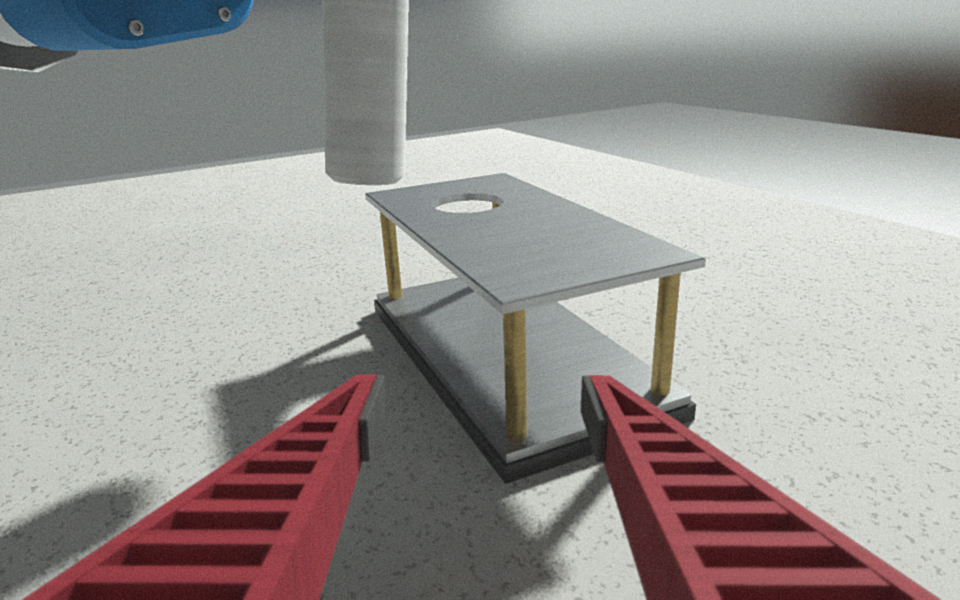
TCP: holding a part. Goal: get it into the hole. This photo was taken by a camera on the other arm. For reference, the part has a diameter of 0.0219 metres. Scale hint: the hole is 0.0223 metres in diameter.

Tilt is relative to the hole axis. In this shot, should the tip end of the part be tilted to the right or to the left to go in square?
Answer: It should be tilted to the right.
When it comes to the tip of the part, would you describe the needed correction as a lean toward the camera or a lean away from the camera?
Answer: Away
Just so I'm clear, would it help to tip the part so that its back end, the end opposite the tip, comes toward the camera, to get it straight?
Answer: Yes
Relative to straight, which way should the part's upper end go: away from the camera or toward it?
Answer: Its upper end should go toward the camera.
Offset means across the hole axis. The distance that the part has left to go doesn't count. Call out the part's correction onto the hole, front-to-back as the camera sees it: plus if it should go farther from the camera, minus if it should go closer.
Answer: +15.1 mm
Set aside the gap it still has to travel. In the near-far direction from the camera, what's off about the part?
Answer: It's too near the camera.
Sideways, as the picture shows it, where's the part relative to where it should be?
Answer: Too far left
